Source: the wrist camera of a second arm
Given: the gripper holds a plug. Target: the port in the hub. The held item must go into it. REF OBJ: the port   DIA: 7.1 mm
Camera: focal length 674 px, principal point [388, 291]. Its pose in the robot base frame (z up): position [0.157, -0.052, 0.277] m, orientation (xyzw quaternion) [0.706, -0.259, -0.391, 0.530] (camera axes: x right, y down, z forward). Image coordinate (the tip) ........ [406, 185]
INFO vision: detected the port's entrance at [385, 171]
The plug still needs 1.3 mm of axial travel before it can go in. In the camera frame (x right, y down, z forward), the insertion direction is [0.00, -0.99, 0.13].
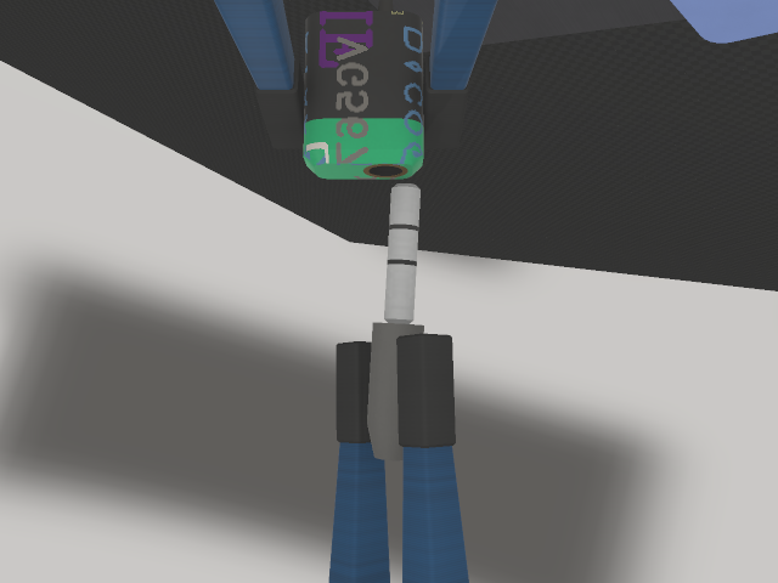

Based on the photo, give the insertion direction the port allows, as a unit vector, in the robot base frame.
[-0.16, 0.23, -0.96]
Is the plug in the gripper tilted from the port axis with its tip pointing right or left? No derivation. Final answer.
right
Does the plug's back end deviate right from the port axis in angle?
no
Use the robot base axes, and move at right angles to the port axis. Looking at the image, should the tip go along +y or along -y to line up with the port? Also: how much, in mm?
+y, 7.0 mm
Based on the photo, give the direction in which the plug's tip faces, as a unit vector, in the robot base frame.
[-0.07, 0.22, -0.97]
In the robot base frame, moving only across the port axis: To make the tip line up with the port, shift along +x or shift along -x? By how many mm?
+x, 2.4 mm
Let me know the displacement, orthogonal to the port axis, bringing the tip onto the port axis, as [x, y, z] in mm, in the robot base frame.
[2.4, 7.0, 1.3]
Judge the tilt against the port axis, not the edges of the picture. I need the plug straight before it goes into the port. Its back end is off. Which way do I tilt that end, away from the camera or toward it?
Toward the camera.
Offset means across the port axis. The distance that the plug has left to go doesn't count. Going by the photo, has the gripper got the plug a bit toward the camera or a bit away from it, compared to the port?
A bit away from the camera, 6.1 mm.
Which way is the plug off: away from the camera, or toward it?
away
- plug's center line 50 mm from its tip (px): [393, 418]
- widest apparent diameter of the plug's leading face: 20 px
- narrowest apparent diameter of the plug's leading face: 4 px
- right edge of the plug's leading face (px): [416, 186]
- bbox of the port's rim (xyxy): [368, 165, 402, 176]
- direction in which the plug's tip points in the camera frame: [0.06, -1.00, 0.06]
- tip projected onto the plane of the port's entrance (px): [406, 179]
